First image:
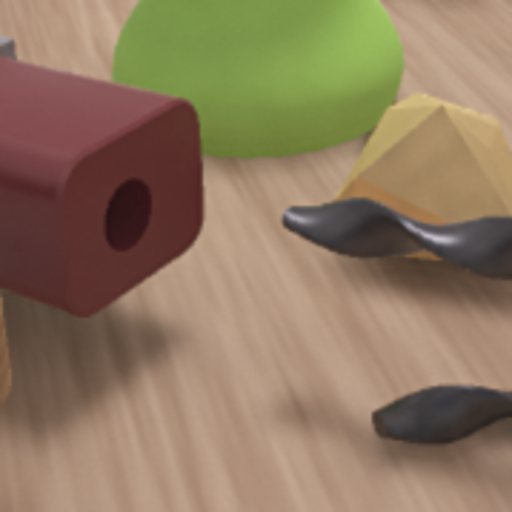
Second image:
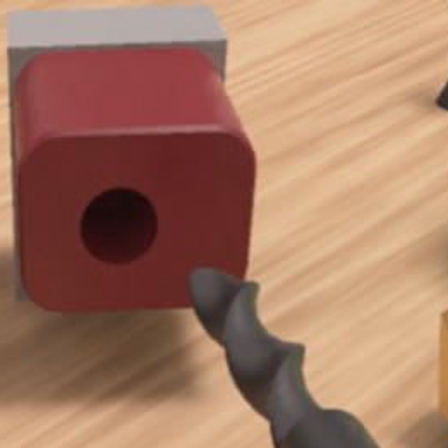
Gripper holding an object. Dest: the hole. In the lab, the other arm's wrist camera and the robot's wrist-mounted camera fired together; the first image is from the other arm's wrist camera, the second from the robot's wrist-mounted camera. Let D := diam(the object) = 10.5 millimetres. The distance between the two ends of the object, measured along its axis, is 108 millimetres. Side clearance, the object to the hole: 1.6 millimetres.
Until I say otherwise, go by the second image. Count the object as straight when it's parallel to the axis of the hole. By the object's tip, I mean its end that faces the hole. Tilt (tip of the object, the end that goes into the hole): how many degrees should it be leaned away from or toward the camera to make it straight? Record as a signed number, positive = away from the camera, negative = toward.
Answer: -4°
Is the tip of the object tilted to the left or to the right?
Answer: The tip is tilted to the left.
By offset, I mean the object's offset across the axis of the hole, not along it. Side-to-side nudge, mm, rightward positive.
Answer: -13.1 mm
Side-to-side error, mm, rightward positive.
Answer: 13.1 mm
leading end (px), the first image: x=296, y=218
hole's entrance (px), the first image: x=128, y=215
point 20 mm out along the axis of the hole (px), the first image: x=218, y=242
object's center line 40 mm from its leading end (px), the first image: x=508, y=248
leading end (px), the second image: x=218, y=286
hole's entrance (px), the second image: x=119, y=226
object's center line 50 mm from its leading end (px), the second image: x=300, y=414
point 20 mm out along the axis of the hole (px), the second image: x=128, y=273
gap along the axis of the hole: 27.0 mm
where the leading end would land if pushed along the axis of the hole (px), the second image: x=197, y=222
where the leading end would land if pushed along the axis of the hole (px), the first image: x=174, y=184
